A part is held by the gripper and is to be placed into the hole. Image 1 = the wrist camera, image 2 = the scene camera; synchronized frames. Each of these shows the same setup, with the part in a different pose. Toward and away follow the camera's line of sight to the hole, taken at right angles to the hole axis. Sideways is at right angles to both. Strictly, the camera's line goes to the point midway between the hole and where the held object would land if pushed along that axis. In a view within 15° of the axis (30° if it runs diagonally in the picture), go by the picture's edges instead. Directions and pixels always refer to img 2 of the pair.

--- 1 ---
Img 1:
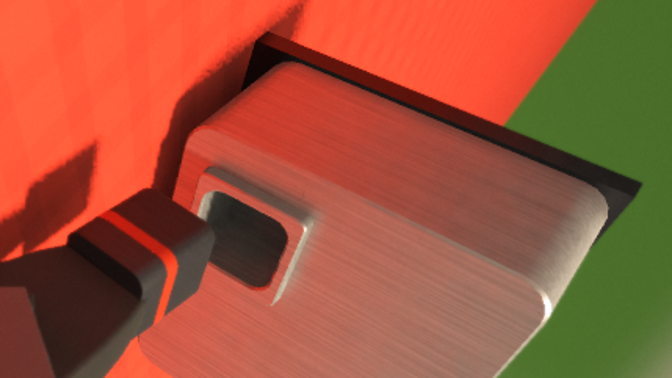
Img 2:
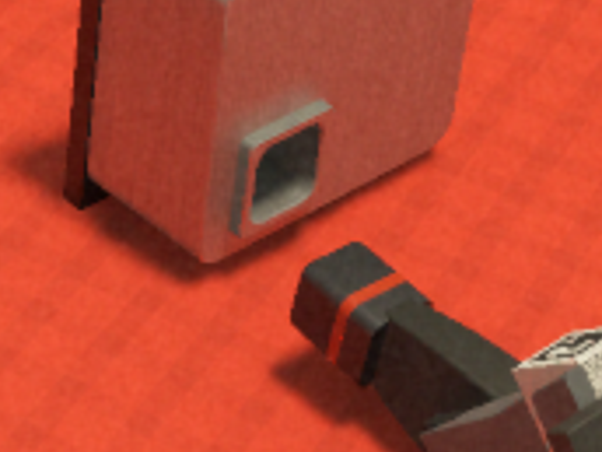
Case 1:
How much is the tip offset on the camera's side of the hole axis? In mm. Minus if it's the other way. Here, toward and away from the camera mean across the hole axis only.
+11
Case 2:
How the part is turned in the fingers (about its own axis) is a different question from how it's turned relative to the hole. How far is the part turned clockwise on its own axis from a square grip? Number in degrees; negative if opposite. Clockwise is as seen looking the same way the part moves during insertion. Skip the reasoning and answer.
0

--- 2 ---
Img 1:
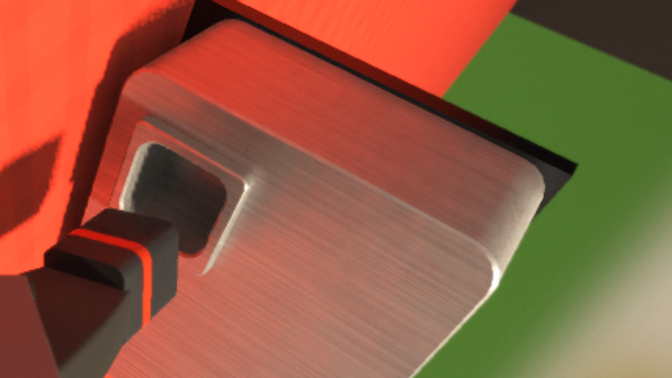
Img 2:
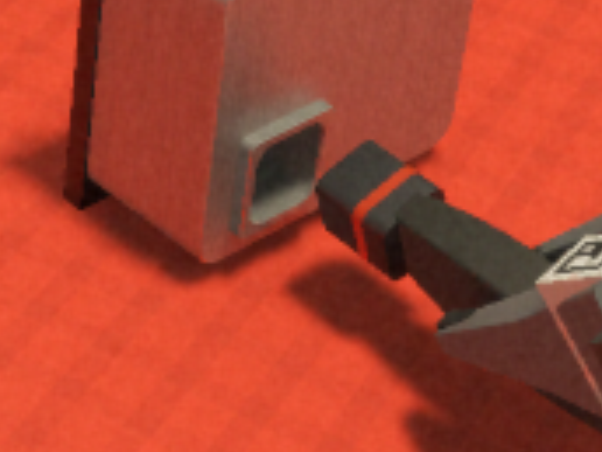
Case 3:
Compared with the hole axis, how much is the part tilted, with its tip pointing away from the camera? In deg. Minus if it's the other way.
+2
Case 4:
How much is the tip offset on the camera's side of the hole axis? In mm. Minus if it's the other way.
-3
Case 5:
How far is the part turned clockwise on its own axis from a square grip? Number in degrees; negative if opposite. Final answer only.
-15

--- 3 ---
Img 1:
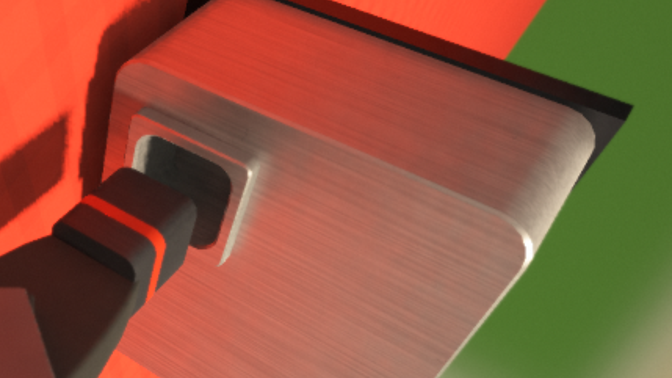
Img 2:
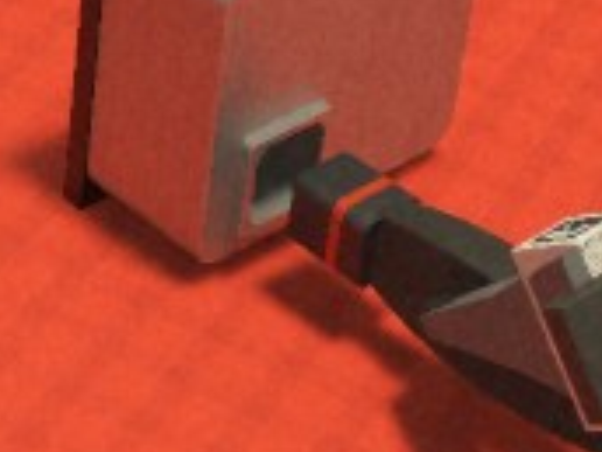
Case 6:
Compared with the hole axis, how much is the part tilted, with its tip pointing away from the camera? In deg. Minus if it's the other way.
0
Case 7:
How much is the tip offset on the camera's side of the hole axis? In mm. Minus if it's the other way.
0
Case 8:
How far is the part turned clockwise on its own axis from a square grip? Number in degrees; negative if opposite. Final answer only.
0

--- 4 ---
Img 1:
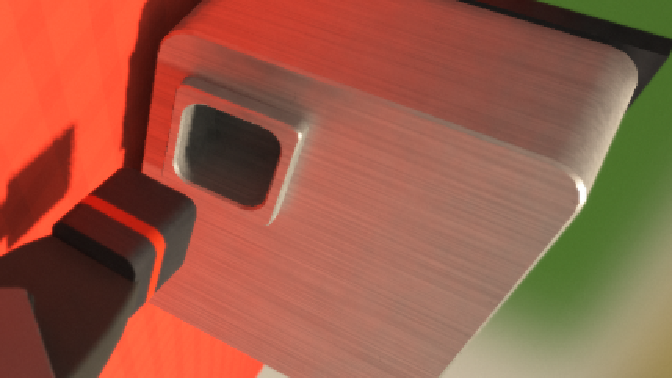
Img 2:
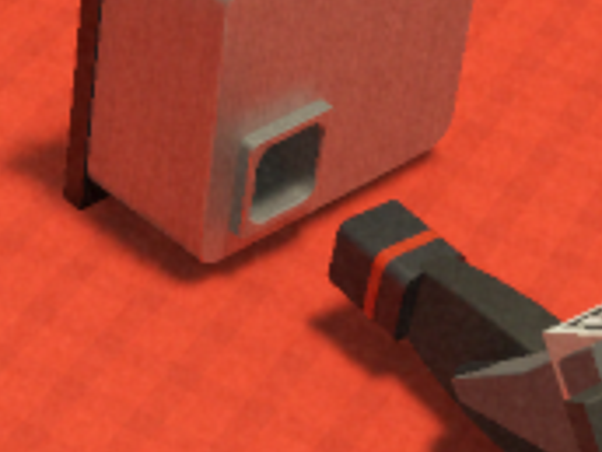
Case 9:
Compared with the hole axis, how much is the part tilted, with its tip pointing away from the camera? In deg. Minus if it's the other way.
+1
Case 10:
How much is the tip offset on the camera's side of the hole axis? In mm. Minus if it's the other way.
-3
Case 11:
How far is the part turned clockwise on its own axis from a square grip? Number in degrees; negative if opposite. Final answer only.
0

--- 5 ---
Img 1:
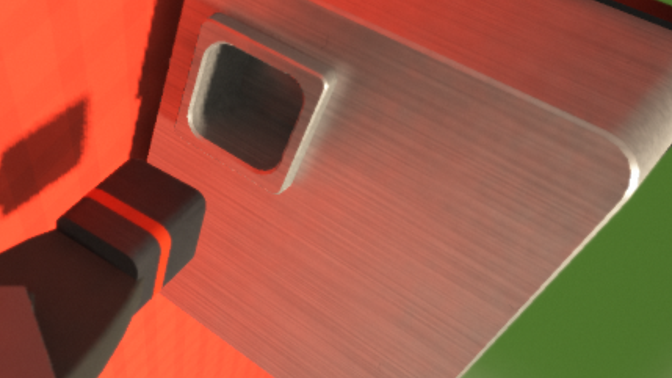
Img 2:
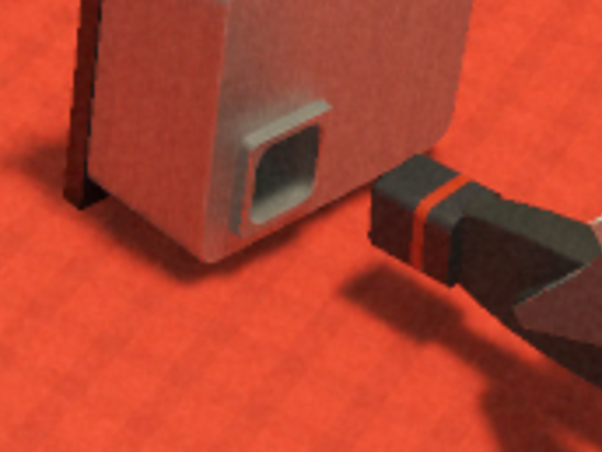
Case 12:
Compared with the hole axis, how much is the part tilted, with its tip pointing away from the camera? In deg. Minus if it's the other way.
0
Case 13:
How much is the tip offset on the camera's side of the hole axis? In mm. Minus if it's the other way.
-10
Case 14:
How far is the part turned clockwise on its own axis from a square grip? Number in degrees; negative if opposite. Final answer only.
0
